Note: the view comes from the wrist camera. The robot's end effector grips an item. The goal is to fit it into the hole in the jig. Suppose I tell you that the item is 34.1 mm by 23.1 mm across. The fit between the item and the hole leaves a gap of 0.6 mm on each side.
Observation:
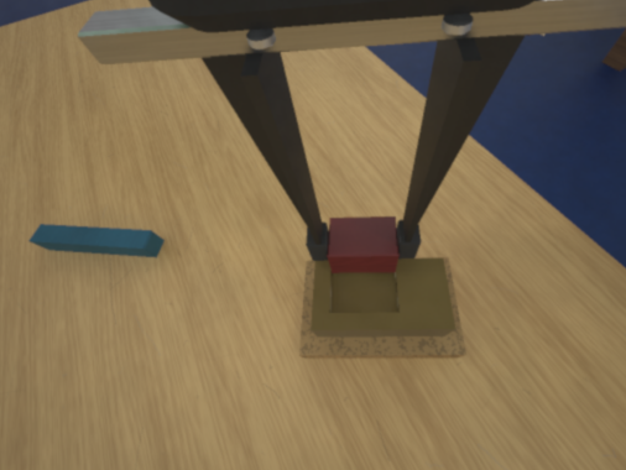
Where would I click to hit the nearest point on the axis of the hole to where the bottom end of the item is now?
(363, 289)

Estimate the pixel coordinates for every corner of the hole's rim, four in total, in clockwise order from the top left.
(331, 269), (395, 267), (399, 312), (329, 313)

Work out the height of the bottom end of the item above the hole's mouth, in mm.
0.7

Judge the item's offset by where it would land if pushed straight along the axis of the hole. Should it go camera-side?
Yes.

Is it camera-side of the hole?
No.

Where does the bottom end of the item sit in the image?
(363, 254)

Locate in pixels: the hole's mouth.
(363, 289)

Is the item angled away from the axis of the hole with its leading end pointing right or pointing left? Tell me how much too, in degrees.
0°

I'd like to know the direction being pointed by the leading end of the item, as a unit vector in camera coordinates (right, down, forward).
[0.07, 0.49, 0.87]

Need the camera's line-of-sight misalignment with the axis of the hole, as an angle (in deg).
18

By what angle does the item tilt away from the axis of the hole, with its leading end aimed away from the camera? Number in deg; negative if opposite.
-2

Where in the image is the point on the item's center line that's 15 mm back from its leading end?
(362, 240)

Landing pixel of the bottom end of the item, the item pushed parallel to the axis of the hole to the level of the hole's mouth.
(363, 254)

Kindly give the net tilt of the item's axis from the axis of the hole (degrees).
2

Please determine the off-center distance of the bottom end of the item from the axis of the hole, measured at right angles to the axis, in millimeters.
20.3
